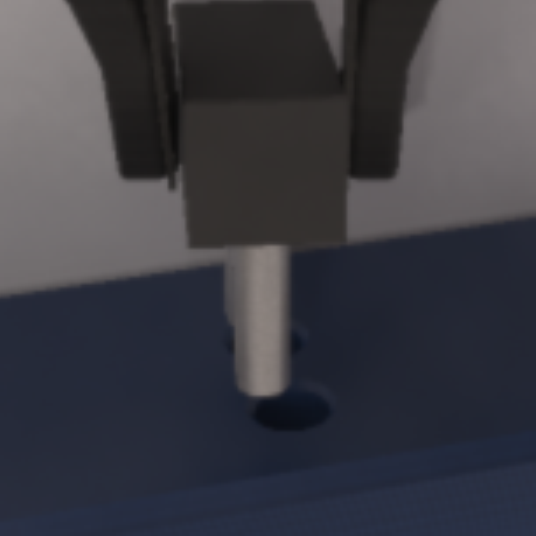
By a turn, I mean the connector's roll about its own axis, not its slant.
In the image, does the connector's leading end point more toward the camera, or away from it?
Away
